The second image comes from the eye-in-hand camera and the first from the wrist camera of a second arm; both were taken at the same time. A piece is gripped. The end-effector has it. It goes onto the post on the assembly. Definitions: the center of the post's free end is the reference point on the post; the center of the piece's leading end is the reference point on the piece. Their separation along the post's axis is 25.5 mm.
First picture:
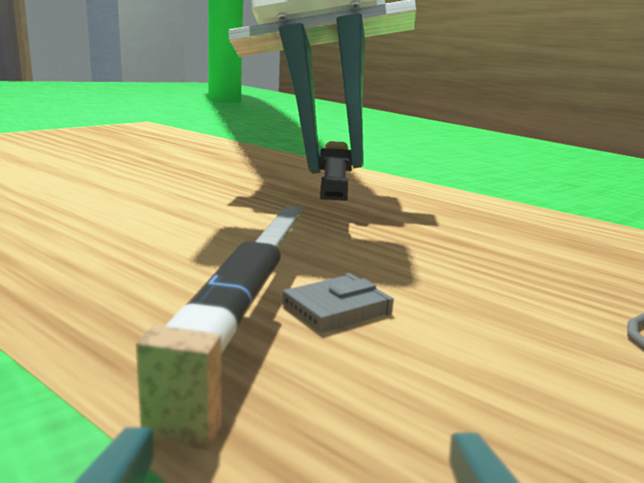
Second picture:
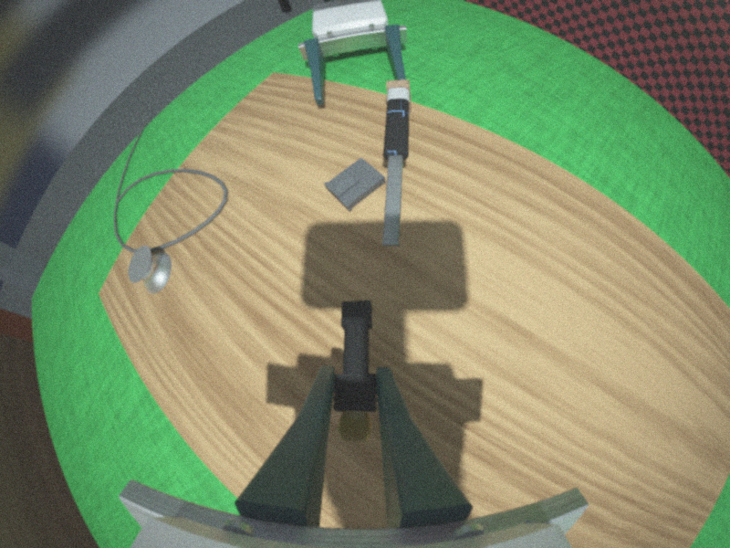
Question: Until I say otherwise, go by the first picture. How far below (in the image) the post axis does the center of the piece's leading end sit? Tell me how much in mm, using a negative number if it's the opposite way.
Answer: 0.3
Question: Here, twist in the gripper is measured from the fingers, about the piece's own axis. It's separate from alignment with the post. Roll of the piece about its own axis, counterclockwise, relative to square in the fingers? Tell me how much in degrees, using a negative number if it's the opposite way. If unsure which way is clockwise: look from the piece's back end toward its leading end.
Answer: 11
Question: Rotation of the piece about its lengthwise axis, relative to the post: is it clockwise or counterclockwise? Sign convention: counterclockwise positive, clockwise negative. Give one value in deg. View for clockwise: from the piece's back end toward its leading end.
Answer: 0
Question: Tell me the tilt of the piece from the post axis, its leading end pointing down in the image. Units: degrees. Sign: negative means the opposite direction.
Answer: 13
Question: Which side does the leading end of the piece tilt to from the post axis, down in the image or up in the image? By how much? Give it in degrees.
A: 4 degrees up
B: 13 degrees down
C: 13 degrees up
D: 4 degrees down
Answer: B
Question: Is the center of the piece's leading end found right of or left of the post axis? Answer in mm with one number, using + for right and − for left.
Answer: 11.7
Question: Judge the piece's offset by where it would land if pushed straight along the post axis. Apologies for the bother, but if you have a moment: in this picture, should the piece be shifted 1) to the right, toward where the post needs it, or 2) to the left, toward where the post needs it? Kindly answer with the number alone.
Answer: 2
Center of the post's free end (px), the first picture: x=293, y=208
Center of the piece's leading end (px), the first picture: x=333, y=194
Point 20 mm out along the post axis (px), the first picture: x=303, y=195
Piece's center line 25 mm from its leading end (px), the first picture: x=335, y=169
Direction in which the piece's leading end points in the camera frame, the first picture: [-0.04, 0.53, -0.85]
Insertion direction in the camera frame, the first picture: [-0.16, 0.32, -0.93]
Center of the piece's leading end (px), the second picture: x=357, y=303
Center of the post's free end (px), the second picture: x=390, y=245
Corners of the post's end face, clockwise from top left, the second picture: x=381, y=244, x=399, y=245, x=399, y=246, x=382, y=246
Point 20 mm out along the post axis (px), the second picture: x=387, y=291
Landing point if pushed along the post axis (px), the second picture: x=363, y=244
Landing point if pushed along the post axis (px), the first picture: x=324, y=211
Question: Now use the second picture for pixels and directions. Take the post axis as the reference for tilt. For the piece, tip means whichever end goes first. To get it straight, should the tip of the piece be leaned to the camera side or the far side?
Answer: Lean it 14° to the camera side.
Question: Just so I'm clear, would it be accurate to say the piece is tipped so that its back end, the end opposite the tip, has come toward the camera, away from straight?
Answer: Yes
